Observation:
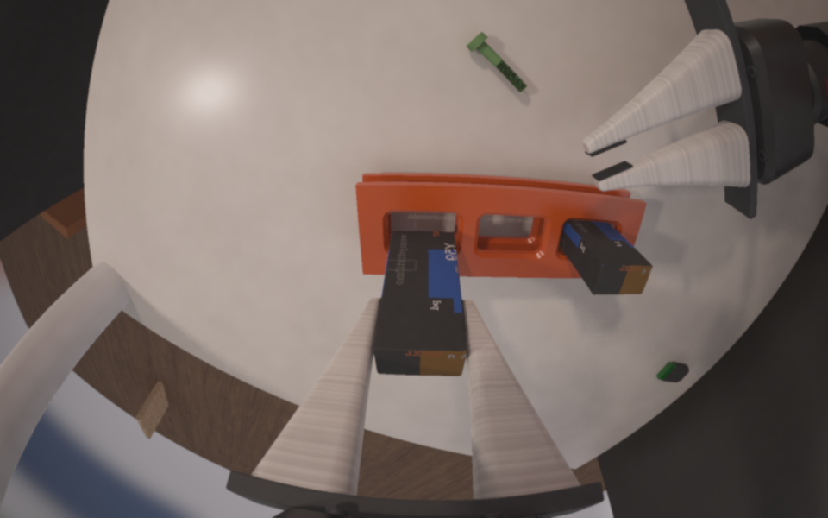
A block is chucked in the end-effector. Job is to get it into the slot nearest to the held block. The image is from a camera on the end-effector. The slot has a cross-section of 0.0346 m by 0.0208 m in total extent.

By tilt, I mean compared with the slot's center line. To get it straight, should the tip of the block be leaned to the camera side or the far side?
Lean it 7.6° to the far side.
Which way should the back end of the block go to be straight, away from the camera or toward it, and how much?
Toward the camera, 7.6 degrees.
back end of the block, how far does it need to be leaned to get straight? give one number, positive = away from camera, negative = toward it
-7.6°
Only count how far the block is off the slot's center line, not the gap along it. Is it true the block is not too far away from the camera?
No
